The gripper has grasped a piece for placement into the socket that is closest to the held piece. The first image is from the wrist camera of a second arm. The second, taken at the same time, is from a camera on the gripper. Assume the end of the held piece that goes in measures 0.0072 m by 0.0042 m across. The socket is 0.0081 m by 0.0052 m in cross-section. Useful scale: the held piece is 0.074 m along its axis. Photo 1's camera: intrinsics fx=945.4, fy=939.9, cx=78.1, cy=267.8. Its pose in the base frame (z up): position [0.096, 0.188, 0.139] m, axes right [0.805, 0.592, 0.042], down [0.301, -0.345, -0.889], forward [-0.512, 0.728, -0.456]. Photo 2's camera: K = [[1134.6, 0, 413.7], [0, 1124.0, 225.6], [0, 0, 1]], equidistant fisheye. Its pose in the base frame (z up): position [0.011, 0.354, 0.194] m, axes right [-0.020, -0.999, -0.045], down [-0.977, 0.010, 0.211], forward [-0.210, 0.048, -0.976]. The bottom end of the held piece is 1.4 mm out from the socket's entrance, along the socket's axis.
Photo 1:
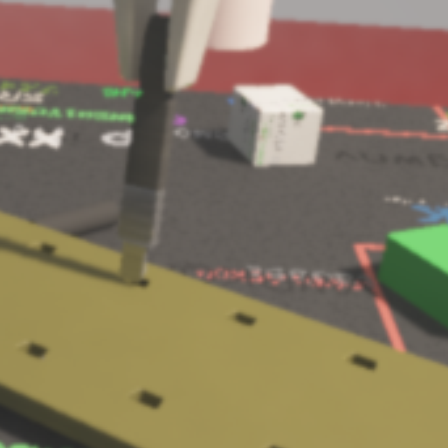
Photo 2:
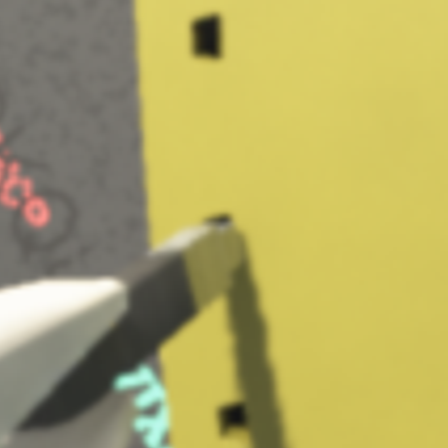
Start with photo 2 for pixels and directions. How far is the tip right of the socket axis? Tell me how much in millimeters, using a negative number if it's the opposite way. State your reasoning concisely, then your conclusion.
Tip at (231, 240), socket at (218, 238)
Gap along the axis ≈ 1.4 mm
Pushed straight in, it lands at (232, 238)
Its miss has a component of 14.7 px right
Scale that way ≈ 5.8 px/mm
Offset = 14.7 / 5.8 = 2.5 mm
So: +2.5
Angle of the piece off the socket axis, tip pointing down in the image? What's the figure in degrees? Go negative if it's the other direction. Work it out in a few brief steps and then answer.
Tip at (231, 240)
50 mm back along its center line: (110, 332)
If it were straight, that would be at (151, 329)
The difference has a component of 4.7 px down in the image
At about 7.55 px/mm, that's 4.7 / 7.55 = 0.6 mm
Its rear end leans asin(0.6 / 50) = 1° that way, so its tip points up in the image
So: -1
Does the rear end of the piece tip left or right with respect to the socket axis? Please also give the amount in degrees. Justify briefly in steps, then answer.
Tip at (231, 240)
50 mm back along its center line: (110, 332)
If it were straight, that would be at (151, 329)
The difference has a component of 42.0 px left
At about 7.56 px/mm, that's 42.0 / 7.56 = 5.6 mm
Its rear end leans asin(5.6 / 50) = 6° that way, so its tip points right
So: Left, 6°
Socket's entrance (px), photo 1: (137, 280)
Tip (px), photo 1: (132, 278)
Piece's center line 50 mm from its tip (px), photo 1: (154, 107)
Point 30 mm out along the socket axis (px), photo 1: (144, 184)
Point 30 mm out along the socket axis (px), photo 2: (174, 284)
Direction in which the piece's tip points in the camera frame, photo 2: [0.16, -0.22, 0.96]
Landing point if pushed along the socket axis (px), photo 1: (132, 283)
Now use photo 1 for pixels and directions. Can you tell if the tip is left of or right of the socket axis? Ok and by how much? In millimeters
Left, 1.4 mm
